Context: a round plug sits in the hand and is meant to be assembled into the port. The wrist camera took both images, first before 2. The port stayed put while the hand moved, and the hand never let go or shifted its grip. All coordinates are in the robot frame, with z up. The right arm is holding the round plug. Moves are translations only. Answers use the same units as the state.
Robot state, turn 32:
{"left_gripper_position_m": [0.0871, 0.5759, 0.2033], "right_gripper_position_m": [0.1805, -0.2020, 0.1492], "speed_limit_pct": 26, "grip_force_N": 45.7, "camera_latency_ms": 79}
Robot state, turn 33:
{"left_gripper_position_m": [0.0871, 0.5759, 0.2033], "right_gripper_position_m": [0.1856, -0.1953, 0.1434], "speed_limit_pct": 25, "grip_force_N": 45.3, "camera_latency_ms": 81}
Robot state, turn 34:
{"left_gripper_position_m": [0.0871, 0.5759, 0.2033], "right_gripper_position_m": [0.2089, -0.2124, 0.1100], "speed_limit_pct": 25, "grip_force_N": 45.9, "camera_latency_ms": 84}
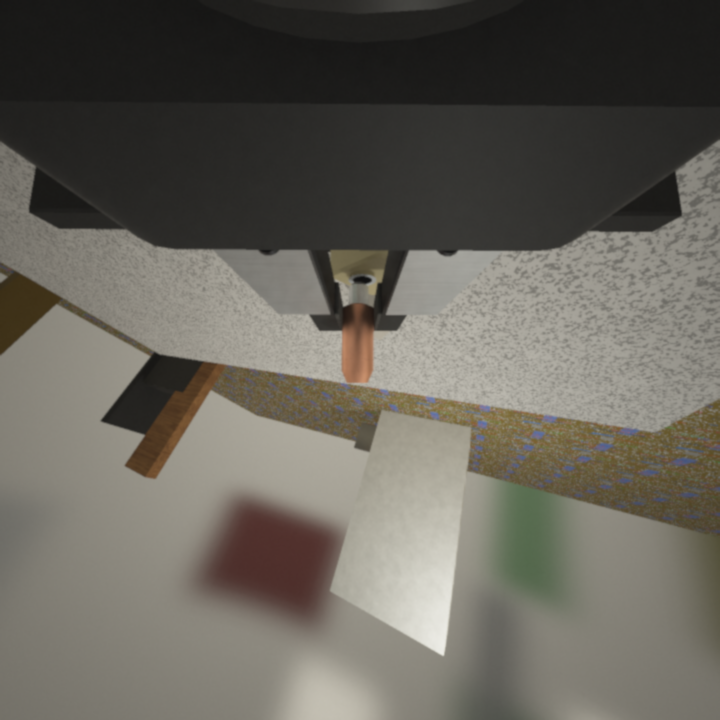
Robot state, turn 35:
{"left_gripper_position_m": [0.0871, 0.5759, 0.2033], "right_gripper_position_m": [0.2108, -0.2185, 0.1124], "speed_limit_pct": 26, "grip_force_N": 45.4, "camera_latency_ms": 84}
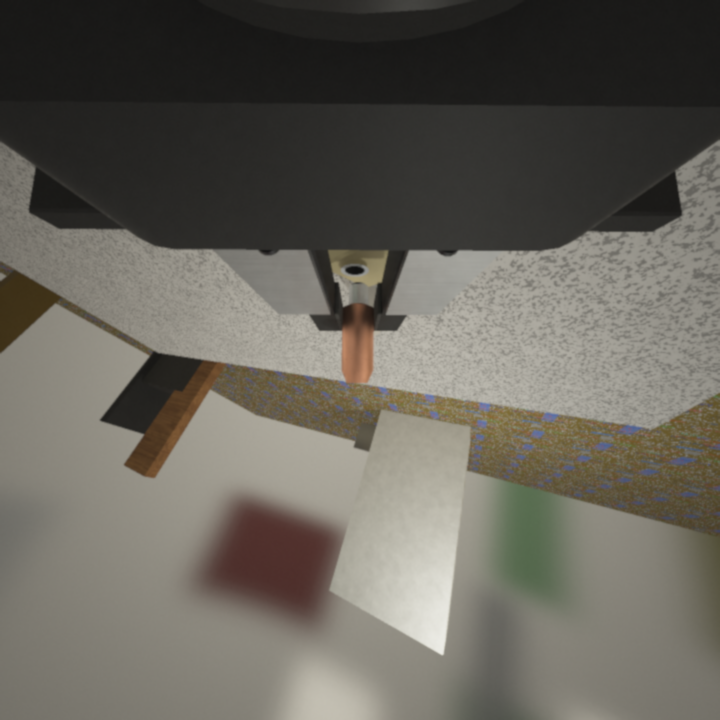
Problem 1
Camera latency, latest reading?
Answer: 84 ms

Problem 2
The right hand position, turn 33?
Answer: [0.1856, -0.1953, 0.1434]

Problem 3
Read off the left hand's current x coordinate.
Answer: 0.0871
